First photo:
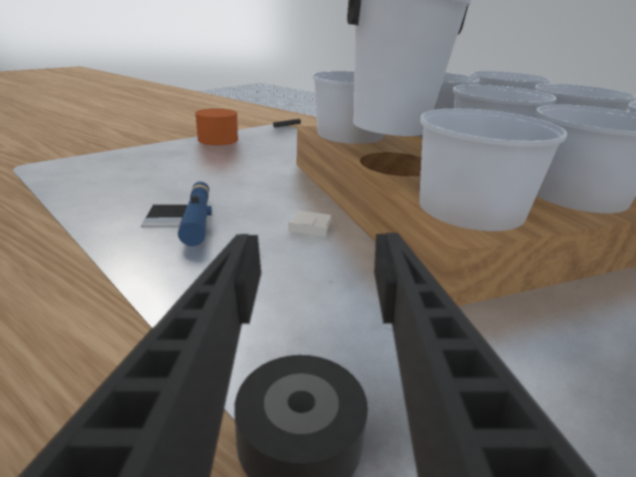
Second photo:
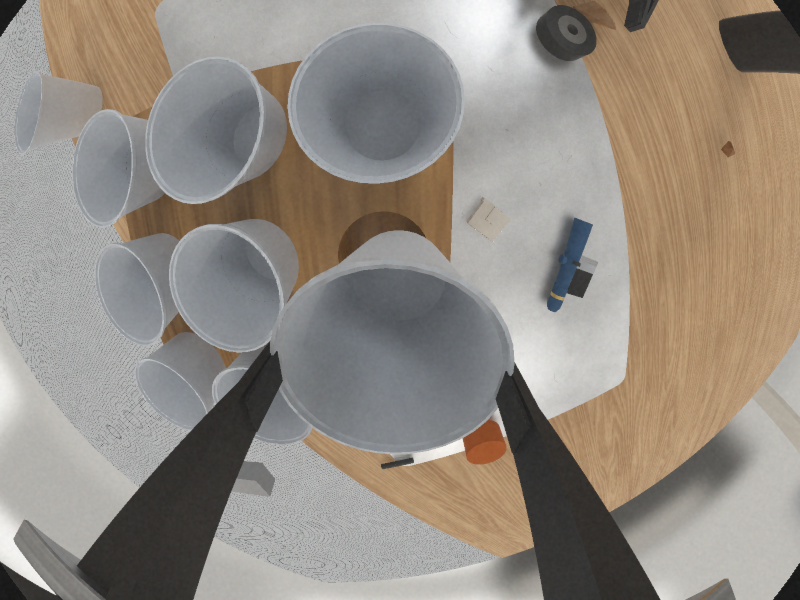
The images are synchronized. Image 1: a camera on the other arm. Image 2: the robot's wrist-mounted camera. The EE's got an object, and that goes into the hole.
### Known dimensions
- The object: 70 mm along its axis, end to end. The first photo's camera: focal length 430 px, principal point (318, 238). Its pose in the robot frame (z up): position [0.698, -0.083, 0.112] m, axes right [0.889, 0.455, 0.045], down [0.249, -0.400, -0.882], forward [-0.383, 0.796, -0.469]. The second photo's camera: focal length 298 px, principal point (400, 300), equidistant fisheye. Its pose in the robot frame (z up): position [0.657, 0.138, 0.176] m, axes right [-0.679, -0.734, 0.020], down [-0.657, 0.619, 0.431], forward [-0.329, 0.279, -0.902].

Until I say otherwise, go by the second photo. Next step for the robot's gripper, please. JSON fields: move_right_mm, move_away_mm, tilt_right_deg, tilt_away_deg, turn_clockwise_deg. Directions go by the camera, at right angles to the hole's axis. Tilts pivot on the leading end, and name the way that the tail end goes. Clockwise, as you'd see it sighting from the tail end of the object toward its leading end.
{"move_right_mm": -7.5, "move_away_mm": -2.7, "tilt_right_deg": 3, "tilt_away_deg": 0, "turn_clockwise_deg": 0}
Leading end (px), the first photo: (389, 126)
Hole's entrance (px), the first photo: (397, 163)
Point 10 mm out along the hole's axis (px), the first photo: (399, 147)
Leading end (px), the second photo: (398, 278)
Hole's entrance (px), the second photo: (383, 257)
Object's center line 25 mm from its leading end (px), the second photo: (396, 302)
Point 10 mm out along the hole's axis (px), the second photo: (383, 263)
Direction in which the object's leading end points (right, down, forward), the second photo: [0.03, -0.43, 0.90]
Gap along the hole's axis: 0.0227 m
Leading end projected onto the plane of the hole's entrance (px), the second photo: (398, 262)
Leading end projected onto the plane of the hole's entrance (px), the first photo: (385, 162)
